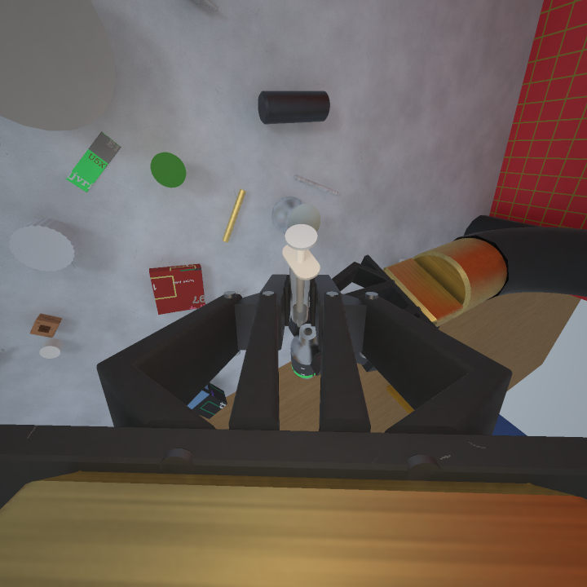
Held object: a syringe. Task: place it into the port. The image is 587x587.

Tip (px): [299, 325]
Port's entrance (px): [308, 331]
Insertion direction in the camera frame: [0.02, 0.55, 0.84]
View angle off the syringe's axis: 23°
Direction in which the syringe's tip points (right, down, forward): [0.01, 0.51, 0.86]
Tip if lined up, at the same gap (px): [308, 329]
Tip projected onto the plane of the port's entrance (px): [299, 327]

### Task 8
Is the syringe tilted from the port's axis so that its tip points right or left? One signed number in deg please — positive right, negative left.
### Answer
0

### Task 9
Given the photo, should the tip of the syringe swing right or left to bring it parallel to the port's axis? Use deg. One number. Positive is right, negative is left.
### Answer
0

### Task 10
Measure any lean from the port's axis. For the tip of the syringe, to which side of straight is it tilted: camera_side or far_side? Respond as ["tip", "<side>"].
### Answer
["tip", "far_side"]

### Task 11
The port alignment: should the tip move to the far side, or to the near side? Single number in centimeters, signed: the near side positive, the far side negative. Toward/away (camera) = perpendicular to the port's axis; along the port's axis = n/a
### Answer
+0.25

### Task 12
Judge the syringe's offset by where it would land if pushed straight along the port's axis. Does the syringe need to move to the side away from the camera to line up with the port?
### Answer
No
